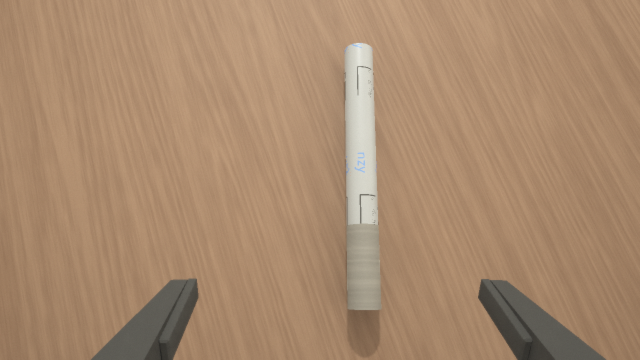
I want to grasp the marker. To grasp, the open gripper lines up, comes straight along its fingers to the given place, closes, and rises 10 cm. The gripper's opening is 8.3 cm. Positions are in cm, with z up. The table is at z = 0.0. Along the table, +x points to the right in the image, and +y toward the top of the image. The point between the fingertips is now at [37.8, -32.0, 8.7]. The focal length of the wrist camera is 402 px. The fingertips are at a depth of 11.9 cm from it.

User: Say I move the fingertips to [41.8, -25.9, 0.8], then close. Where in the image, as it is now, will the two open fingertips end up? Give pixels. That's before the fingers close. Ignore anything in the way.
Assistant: [323, 166] and [479, 168]

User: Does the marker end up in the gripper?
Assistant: Yes.

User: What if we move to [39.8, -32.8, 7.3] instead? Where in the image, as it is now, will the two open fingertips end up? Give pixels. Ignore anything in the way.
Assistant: [272, 312] and [524, 311]

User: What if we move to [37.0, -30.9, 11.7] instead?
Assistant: [136, 234] and [494, 236]

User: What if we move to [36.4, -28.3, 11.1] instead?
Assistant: [132, 139] and [451, 143]

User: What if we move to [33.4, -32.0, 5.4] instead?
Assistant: [102, 287] and [327, 287]
